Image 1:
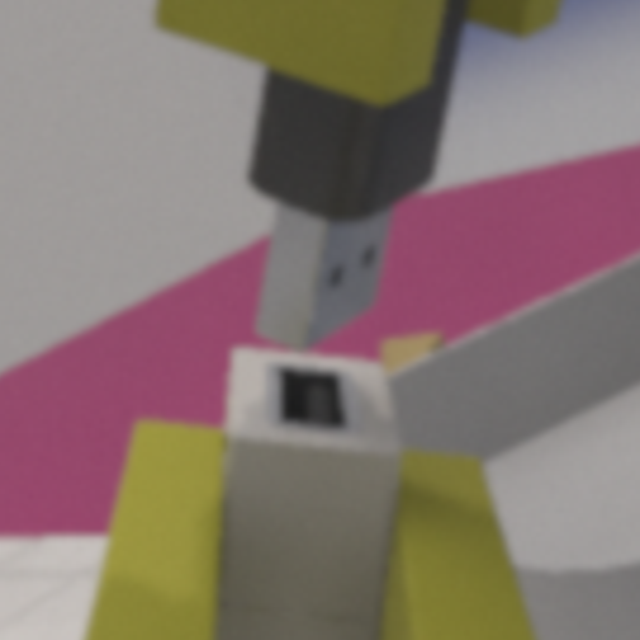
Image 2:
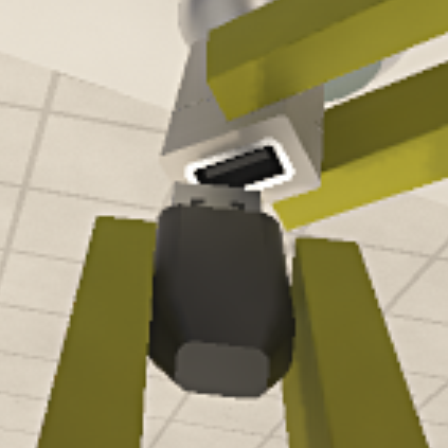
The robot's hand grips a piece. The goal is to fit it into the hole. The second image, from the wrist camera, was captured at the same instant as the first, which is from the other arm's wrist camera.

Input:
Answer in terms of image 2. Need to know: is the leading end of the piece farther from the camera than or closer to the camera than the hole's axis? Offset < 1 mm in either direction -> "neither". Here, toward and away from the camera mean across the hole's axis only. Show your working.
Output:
Image 2: tip at [215, 199], hole at [238, 171]
Image 1: tip at [315, 320], hole at [311, 397]
Let g be the gap along the axis, d the offset away from image 2's camera, and s the offset to the right in image 2
s ≈ -2.5 mm
In image 2 it looks 4.3 mm out along the axis: 0.54 g + 0.84 d + 0.01 s = 4.3
In image 1 it looks 6.0 mm out along the axis: 0.94 g + 0.17 d - 0.3 s = 6.0
Solving: g = 5.3 mm, d = 1.8 mm
So: Farther

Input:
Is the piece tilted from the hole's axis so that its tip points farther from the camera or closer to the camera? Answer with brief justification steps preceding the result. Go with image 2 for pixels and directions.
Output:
If it were straight, the piece would be seen about 34° from end-on
It's seen about 27° from end-on
Its rear end leans 34 - 27 = 7° closer to the camera, so its tip points farther from the camera
So: Farther

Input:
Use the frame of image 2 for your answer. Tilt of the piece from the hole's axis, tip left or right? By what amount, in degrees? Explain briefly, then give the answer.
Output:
Tip at [215, 199]
30 mm back along its center line: [219, 320]
If it were straight, that would be at [188, 345]
The difference has a component of 26.5 px right
At about 8.88 px/mm, that's 26.5 / 8.88 = 3.0 mm
Its rear end leans asin(3.0 / 30) = 6° that way, so its tip points left
So: 6° left

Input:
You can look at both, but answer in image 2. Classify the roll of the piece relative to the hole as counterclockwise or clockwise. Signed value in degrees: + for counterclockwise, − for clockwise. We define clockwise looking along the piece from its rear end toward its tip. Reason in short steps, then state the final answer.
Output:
Across its tip, its midline runs from [172, 195] to [259, 203]
Matched to the hole, that would run from [176, 215] to [255, 183]
So it's rolled about 30° clockwise
So: -30

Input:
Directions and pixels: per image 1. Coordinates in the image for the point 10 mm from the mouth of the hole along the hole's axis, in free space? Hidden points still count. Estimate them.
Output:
[323, 275]

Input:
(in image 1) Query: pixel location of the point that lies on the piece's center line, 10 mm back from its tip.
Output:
[336, 207]

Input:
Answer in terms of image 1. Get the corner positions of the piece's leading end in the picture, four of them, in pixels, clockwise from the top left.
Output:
[252, 334], [327, 287], [375, 307], [302, 356]

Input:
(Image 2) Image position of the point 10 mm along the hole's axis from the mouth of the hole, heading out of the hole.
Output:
[232, 212]

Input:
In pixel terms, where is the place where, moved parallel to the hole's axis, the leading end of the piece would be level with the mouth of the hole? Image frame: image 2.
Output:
[219, 178]

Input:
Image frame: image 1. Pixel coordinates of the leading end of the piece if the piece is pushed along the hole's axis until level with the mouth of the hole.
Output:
[309, 383]

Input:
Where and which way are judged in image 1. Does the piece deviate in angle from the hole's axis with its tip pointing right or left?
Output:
Left
